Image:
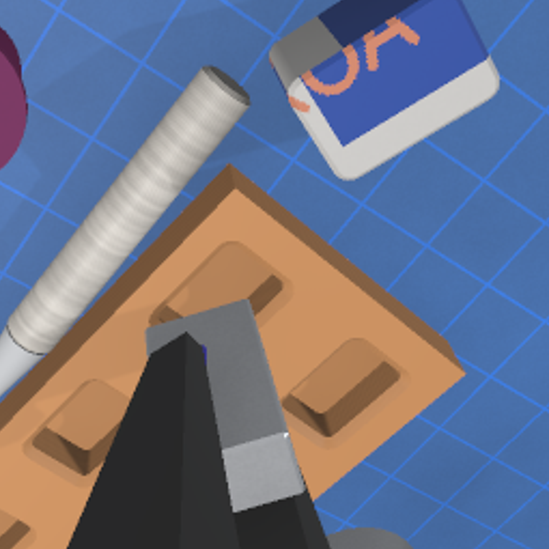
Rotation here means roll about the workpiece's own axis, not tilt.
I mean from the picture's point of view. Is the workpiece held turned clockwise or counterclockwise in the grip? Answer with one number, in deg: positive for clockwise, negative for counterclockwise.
+22
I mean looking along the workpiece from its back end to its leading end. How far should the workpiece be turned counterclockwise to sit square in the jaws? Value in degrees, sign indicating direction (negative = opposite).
+22
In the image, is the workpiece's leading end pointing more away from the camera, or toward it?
away
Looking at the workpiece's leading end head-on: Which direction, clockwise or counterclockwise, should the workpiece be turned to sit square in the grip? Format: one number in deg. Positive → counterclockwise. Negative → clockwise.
-22
